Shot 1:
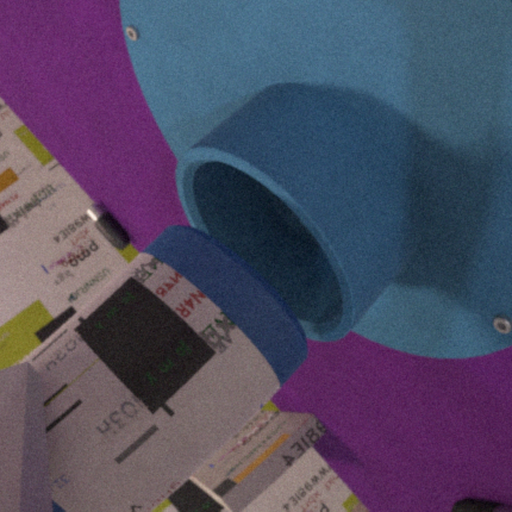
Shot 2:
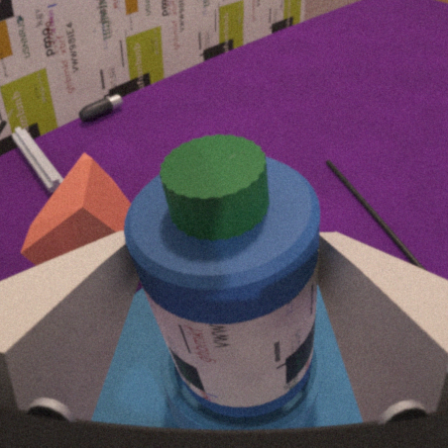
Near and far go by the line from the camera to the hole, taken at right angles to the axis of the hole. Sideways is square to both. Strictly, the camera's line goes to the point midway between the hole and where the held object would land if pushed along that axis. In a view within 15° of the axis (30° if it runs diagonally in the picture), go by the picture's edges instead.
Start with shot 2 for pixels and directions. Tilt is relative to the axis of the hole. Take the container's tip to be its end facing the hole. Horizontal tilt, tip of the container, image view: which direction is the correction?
Left
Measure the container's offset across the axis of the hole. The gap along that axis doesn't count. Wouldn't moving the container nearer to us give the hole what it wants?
No
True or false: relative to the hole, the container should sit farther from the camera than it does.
True
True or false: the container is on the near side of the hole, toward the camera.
True
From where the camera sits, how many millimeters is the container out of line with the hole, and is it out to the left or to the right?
1 mm, to the right
